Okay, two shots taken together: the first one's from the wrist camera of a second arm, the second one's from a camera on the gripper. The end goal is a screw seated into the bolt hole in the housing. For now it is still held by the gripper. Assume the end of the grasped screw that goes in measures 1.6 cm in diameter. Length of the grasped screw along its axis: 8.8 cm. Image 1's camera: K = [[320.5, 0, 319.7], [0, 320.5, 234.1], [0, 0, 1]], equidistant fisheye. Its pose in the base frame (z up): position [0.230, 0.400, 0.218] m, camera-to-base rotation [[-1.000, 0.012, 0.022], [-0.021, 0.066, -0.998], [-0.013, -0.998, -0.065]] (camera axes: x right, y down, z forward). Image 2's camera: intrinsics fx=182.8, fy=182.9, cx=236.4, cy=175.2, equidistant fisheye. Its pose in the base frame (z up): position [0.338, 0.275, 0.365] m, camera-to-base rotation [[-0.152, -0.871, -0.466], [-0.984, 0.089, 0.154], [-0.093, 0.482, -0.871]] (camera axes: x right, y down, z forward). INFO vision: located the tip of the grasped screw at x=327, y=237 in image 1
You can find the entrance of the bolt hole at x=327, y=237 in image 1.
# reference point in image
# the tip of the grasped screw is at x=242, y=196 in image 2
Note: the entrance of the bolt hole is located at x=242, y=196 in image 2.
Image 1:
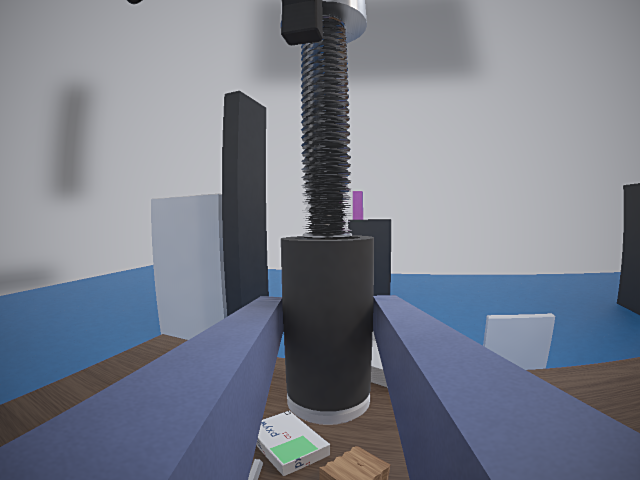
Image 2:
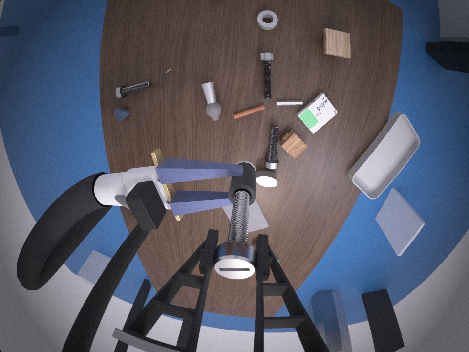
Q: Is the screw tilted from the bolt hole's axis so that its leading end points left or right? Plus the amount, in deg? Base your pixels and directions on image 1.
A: 0°
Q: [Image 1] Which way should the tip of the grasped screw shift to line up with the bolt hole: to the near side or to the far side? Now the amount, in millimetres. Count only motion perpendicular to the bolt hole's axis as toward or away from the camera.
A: 0.0 mm
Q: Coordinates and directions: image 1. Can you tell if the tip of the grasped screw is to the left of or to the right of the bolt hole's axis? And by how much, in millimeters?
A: 0.0 mm
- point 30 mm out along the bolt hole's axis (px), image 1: x=325, y=142
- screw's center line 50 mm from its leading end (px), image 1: x=324, y=84
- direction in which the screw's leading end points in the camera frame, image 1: [0.01, 1.00, 0.05]
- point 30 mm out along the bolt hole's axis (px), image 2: x=240, y=215
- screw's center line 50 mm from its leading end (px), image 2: x=238, y=231
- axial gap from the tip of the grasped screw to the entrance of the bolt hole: 0.2 mm
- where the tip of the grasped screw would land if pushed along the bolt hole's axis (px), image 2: x=242, y=196
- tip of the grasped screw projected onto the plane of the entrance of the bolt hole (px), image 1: x=327, y=237
